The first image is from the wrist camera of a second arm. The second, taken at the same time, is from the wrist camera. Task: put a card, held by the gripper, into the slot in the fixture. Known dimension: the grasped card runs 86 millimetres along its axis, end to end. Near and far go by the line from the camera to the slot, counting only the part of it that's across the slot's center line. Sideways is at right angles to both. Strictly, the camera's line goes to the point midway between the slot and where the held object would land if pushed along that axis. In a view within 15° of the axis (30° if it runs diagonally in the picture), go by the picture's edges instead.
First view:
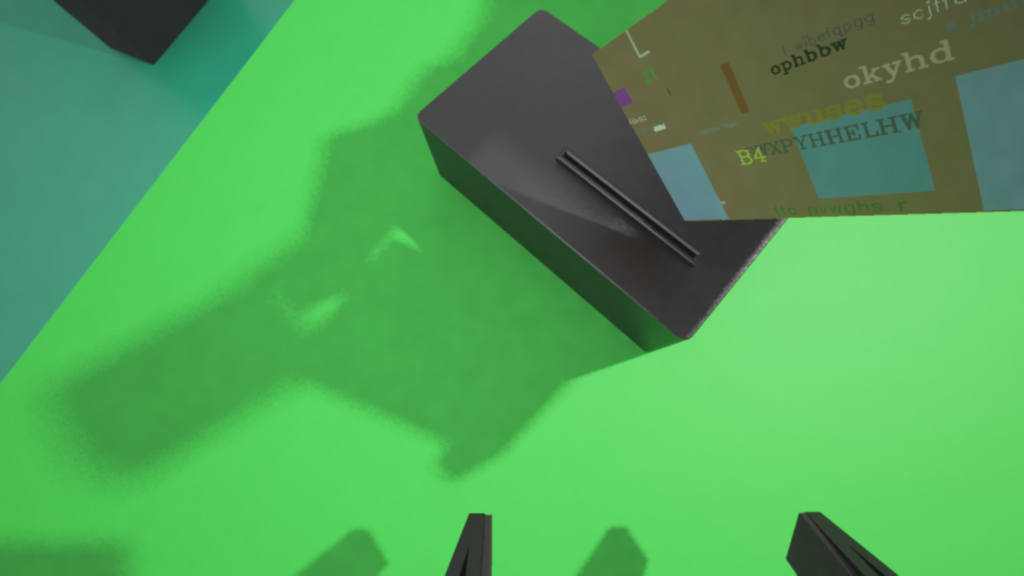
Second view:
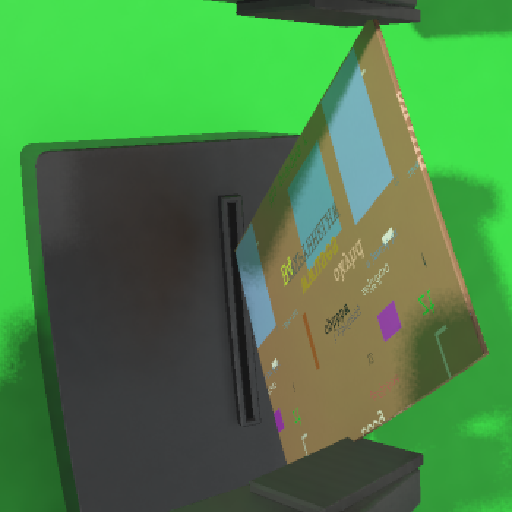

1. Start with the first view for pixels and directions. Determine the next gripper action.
Swing the card's rear end 32° to the left and 9° further from the camera, pivoting on its tip. Twist it 3° anticlockwise, as seen from its rear end. Shift the card 3.7 mm to the right and 5.1 mm nearer to the camera. Then slide it straight in.
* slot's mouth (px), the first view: x=628, y=202
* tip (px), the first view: x=643, y=144
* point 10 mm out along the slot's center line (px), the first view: x=636, y=187
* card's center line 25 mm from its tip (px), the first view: x=719, y=122
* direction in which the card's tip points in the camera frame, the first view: [-0.41, -0.12, 0.91]
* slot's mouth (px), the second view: x=241, y=315
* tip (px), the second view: x=262, y=361
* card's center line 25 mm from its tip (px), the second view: x=294, y=323
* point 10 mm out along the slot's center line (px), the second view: x=255, y=324
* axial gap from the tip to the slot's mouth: 22.8 mm
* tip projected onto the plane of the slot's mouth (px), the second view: x=227, y=336
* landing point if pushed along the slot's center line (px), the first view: x=623, y=185
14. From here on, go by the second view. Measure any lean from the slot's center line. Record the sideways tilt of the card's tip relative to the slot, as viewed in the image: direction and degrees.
Right, 2°
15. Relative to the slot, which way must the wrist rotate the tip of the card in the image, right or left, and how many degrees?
Left, 2 degrees
